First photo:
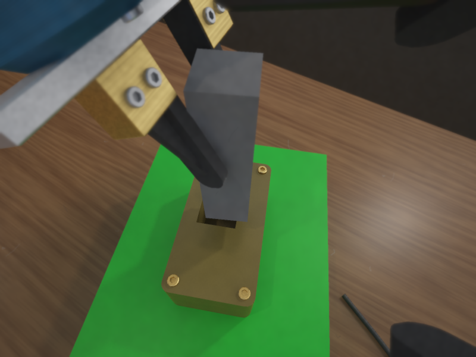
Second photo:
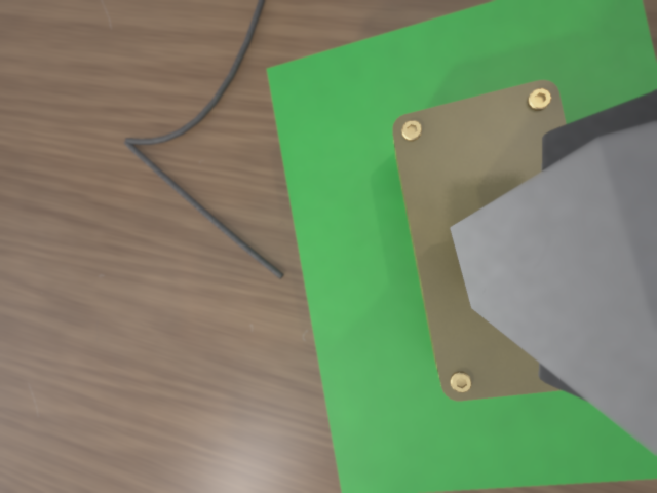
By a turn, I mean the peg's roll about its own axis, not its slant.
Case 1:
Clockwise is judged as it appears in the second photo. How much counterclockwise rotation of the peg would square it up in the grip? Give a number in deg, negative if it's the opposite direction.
-15

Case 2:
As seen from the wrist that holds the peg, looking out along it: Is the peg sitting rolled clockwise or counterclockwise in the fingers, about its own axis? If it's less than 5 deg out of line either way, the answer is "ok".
counterclockwise

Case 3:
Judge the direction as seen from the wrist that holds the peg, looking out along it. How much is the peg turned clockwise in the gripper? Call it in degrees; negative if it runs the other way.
-15
